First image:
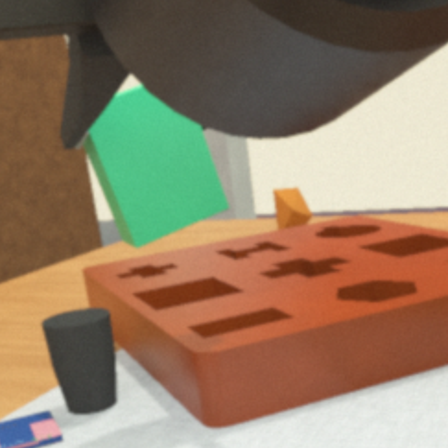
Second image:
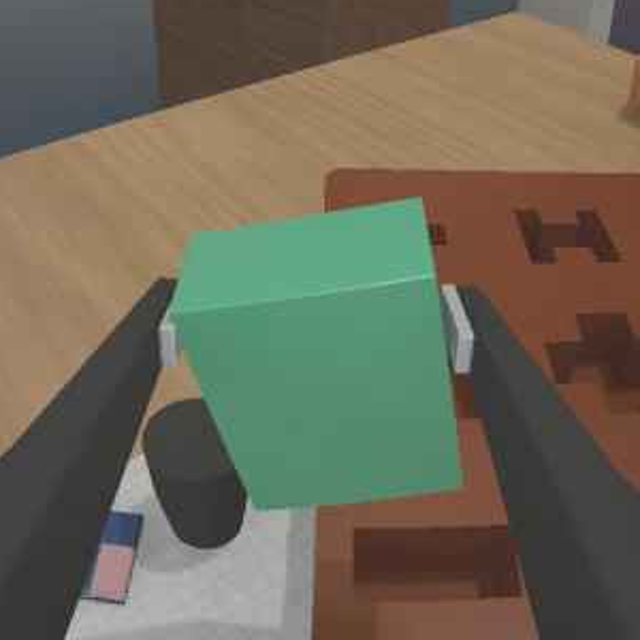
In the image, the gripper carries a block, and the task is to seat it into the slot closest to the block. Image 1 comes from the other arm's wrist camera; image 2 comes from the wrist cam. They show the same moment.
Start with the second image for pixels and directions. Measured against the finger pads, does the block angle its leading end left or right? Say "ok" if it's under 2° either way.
Right

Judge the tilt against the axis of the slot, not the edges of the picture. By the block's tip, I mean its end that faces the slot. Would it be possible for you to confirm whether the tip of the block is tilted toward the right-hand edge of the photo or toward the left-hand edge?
It is tilted toward the right-hand edge.

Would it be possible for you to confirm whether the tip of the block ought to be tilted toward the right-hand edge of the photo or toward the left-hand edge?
It ought to be tilted toward the left-hand edge.

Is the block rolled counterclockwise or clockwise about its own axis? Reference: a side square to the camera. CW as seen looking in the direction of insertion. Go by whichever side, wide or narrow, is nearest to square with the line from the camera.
Clockwise

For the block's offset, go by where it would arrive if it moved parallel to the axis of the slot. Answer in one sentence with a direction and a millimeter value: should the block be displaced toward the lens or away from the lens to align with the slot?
It should be displaced 6.1 mm away from the lens.

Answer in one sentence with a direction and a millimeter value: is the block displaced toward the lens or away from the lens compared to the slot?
It is displaced 6.1 mm toward the lens.
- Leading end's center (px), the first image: [175, 225]
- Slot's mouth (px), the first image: [240, 322]
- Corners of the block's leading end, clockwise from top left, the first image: [123, 242], [211, 204], [229, 208], [137, 249]
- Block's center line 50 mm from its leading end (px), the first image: [127, 98]
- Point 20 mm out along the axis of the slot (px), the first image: [234, 275]
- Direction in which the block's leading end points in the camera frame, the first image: [0.32, 0.87, 0.38]
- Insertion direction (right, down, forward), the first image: [0.12, 0.95, 0.30]
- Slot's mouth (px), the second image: [436, 563]
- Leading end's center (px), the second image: [357, 460]
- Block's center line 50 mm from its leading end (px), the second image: [304, 265]
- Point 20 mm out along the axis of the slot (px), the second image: [449, 519]
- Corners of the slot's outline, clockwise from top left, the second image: [352, 527], [511, 524], [523, 596], [353, 602]
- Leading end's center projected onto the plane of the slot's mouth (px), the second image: [345, 569]
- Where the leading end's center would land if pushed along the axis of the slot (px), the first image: [192, 334]

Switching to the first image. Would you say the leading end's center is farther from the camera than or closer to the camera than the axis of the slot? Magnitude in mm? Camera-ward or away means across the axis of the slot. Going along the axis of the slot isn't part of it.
Closer, 8.6 mm

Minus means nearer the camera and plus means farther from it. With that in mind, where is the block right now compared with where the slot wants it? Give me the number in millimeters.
-8.6 mm
